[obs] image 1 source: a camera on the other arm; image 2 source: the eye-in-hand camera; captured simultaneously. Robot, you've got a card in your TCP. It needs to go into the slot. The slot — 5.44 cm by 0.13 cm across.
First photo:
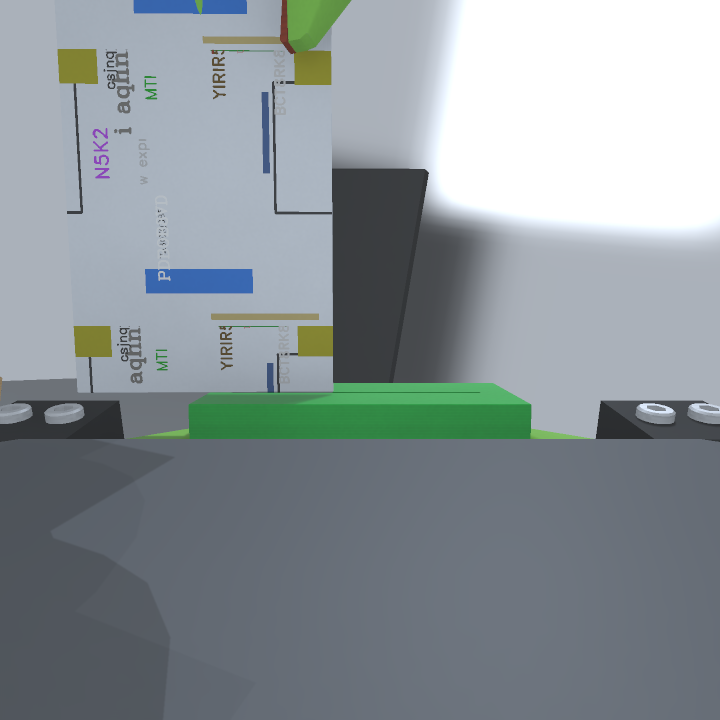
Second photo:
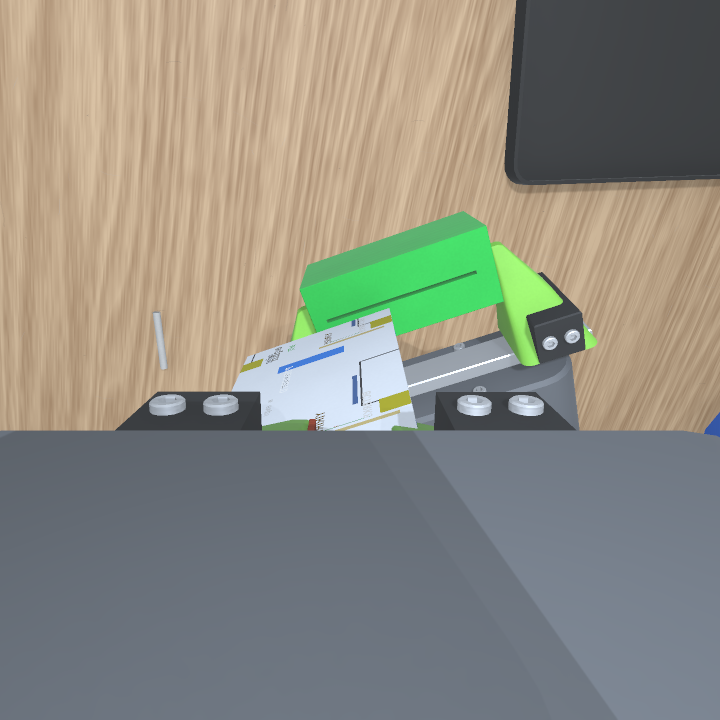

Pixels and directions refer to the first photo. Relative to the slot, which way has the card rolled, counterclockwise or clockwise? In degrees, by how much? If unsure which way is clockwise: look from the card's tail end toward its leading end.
counterclockwise, 1 deg
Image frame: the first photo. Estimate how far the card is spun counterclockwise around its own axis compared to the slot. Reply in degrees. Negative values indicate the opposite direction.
+1
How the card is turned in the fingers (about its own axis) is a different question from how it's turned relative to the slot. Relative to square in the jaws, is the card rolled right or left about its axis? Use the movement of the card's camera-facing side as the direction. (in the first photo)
right
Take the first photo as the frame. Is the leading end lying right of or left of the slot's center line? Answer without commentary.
left
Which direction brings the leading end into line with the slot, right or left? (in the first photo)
right
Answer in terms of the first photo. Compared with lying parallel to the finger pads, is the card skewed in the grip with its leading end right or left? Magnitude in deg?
0 deg
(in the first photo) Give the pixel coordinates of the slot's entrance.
[356, 392]
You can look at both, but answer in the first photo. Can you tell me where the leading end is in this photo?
[206, 392]
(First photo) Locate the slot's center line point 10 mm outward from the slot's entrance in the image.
[356, 346]
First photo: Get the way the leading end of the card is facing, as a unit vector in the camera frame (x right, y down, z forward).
[0.00, 0.99, 0.10]
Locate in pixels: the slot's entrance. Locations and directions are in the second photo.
[400, 297]
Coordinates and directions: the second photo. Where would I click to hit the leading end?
[317, 333]
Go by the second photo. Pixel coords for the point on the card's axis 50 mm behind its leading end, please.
[306, 401]
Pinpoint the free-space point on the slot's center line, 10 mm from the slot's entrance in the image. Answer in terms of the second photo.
[403, 306]
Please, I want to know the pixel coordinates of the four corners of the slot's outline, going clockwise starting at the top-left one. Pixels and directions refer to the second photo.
[329, 319], [473, 271], [474, 274], [330, 322]
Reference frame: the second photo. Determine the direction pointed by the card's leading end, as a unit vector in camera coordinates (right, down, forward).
[-0.02, -0.41, 0.91]
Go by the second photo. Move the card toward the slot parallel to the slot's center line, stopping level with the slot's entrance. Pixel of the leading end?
[317, 333]
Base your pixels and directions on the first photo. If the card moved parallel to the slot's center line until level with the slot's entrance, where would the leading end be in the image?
[206, 394]
